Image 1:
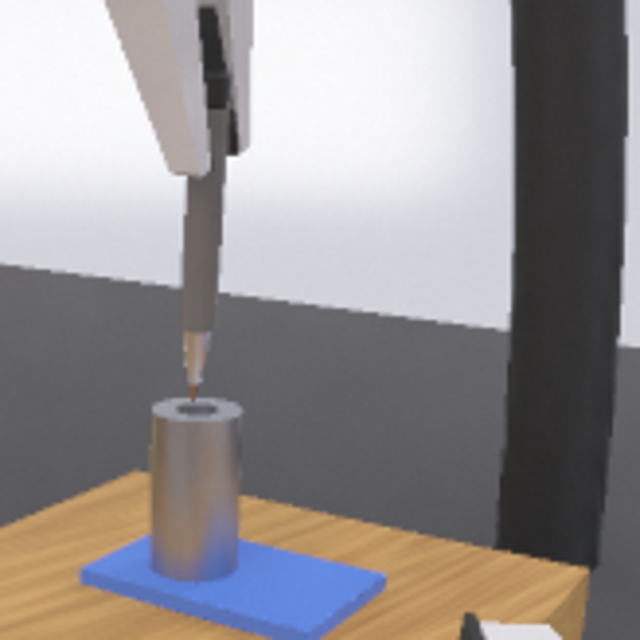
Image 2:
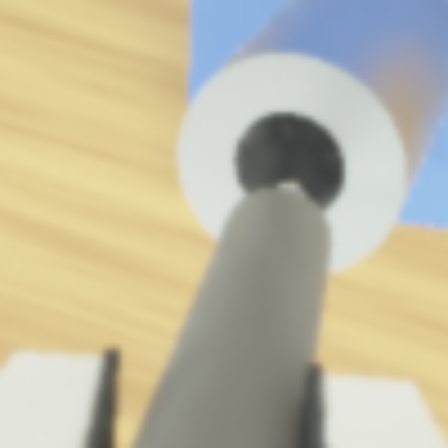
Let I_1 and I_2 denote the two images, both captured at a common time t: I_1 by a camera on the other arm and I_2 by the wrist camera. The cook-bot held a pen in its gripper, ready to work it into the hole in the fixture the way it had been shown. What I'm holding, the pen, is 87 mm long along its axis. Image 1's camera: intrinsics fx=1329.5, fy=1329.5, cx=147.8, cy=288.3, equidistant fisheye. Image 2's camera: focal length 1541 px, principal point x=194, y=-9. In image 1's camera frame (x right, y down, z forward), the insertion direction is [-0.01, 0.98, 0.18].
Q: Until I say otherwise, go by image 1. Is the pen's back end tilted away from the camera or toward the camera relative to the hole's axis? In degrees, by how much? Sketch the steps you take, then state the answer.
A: If it were straight, the pen would be seen about 75° from end-on
It's seen about 62° from end-on
Its back end leans 75 - 62 = 13° toward the camera, so its leading end points away from the camera
Final answer: Toward, 13°

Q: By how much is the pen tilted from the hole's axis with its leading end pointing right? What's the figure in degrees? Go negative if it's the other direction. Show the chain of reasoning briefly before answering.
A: Leading end at x=192, y=400
50 mm back along its center line: x=203, y=217
If it were straight, that would be at x=196, y=206
The difference has a component of 7.4 px right
At about 4.07 px/mm, that's 7.4 / 4.07 = 1.8 mm
Its back end leans asin(1.8 / 50) = 2° that way, so its leading end points left
Final answer: -2
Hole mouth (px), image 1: x=197, y=409
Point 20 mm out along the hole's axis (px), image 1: x=199, y=333
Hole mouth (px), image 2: x=289, y=166
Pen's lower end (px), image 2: x=292, y=184
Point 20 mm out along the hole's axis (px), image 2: x=235, y=244
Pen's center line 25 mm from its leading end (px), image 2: x=273, y=253
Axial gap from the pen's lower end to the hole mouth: 2.4 mm
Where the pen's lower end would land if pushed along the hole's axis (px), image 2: x=298, y=176
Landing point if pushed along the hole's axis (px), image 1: x=192, y=409

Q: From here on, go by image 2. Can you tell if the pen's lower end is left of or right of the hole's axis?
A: Right

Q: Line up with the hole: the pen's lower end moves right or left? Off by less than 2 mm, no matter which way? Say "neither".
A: neither

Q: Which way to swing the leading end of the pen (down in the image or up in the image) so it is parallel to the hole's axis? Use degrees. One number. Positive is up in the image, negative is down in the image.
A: 8

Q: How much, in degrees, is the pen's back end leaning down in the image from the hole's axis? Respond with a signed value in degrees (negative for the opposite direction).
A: -8
